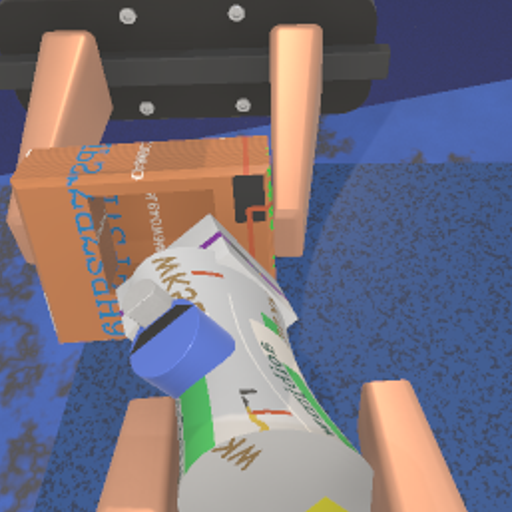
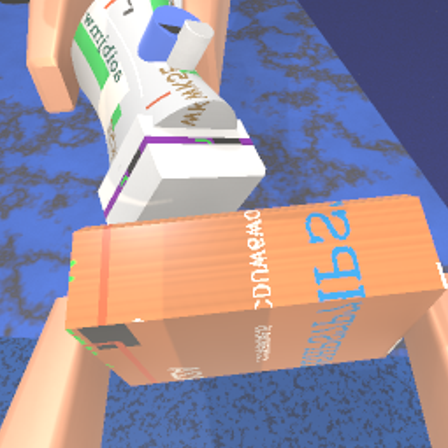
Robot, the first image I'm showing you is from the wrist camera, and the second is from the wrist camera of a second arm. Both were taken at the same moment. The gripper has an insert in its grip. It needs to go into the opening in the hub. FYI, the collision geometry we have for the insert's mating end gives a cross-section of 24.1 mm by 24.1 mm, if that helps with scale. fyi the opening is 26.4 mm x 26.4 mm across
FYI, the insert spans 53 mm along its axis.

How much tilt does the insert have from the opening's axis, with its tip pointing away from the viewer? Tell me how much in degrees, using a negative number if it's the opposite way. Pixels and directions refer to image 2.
-1
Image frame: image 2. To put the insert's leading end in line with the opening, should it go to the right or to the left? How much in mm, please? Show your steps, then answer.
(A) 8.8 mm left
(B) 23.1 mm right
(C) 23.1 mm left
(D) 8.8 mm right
Tip at (191, 212), opening at (240, 249)
Gap along the axis ≈ 10.1 mm
Pushed straight in, it lands at (194, 260)
Its miss has a component of 47.4 px to the left
Scale that way ≈ 5.39 px/mm
Offset = 47.4 / 5.39 = 8.8 mm
Answer: D
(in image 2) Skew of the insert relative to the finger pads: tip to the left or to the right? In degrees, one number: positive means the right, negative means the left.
17
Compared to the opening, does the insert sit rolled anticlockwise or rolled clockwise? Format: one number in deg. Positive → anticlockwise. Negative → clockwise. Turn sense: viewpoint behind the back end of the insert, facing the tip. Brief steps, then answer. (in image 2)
Across its tip, its midline runs from (139, 216) to (238, 208)
Matched to the opening, that would run from (136, 233) to (244, 192)
So it's rolled about 32° anticlockwise
Answer: 32
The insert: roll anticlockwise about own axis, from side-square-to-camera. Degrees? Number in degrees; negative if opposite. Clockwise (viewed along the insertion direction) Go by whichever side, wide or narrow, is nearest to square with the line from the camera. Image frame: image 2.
36
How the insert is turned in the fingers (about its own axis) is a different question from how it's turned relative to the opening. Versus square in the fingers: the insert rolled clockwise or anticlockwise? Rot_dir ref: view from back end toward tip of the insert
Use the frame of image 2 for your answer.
anticlockwise
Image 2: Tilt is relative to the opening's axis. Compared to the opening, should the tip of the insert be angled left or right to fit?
Left.
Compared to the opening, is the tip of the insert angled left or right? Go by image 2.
Right.
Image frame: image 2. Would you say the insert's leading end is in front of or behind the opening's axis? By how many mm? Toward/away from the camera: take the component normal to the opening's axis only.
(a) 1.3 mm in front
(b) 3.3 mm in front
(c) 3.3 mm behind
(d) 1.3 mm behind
c
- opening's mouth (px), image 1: (158, 244)
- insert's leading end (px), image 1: (198, 281)
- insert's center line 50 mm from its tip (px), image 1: (282, 488)
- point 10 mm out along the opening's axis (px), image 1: (153, 272)
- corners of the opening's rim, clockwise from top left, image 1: (86, 197), (213, 189), (223, 287), (109, 294)
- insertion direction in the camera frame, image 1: [-0.06, -0.51, 0.86]
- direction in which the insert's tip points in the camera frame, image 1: [-0.35, -0.48, 0.80]
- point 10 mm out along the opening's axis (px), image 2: (236, 201)
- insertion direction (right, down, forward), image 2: [0.10, 0.82, -0.57]
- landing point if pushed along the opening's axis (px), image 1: (200, 252)
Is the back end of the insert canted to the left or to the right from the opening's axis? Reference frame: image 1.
right
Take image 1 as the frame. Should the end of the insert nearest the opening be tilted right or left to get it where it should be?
right
